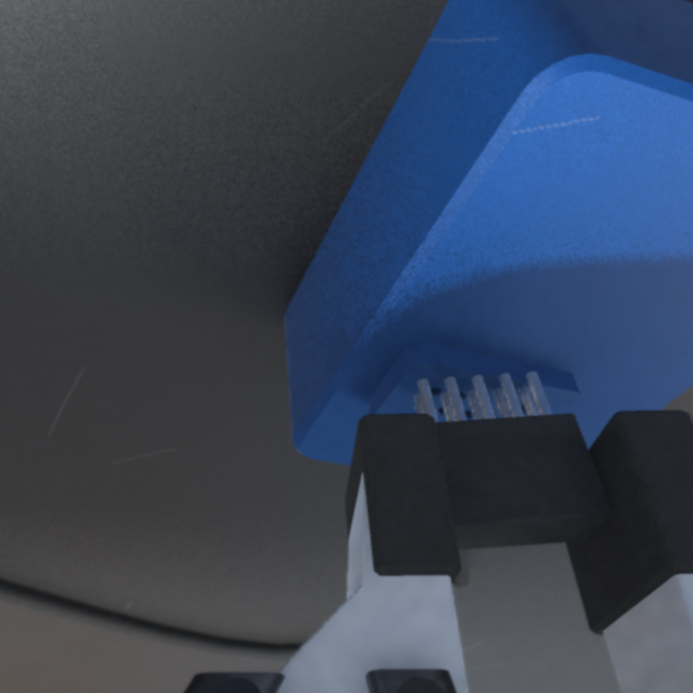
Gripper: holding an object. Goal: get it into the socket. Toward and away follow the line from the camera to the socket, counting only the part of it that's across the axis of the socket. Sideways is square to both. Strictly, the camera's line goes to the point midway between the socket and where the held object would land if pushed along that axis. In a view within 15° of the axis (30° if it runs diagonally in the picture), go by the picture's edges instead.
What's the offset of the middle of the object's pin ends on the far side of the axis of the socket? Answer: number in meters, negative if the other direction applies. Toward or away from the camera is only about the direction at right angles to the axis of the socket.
-0.0062
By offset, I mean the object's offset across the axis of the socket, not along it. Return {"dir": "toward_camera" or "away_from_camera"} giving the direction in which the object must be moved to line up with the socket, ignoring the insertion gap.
{"dir": "away_from_camera"}
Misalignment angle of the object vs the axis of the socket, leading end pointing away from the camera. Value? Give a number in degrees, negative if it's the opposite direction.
-4
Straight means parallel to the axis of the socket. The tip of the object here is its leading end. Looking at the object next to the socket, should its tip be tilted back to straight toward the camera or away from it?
Its tip should be tilted back away from the camera.
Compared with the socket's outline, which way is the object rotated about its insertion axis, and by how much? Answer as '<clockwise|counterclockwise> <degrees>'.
counterclockwise 20
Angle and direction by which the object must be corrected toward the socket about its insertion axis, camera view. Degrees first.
20° clockwise
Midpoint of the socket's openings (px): [473, 408]
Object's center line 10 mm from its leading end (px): [495, 454]
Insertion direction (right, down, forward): [-0.01, -0.75, 0.67]
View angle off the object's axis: 60°
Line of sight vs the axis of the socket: 57°
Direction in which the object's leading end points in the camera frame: [-0.06, -0.78, 0.62]
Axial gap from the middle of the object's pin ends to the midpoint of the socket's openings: 0.0006 m
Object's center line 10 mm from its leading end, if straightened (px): [492, 452]
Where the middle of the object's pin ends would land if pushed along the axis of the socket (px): [473, 381]
